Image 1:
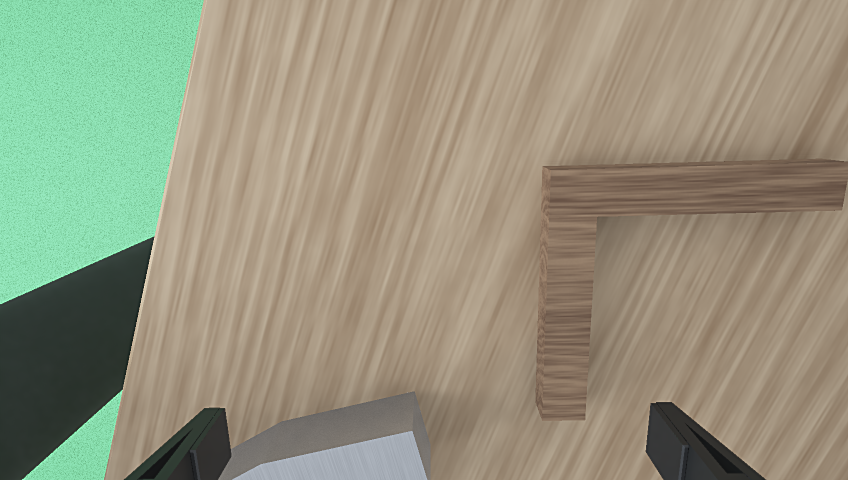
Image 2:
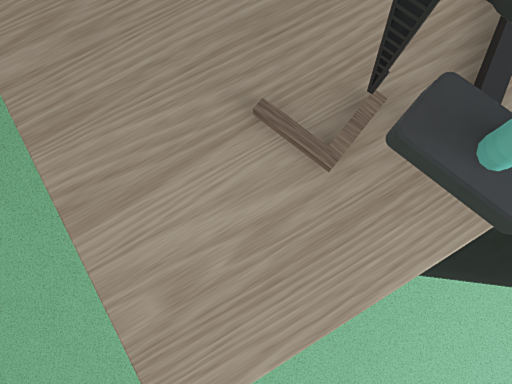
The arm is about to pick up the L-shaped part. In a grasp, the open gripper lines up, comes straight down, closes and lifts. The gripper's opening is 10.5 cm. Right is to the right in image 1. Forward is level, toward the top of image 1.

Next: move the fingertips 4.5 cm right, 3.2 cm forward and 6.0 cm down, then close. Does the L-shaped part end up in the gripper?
Yes.

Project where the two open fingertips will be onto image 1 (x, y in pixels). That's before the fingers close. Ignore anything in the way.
[414, 247] and [715, 242]
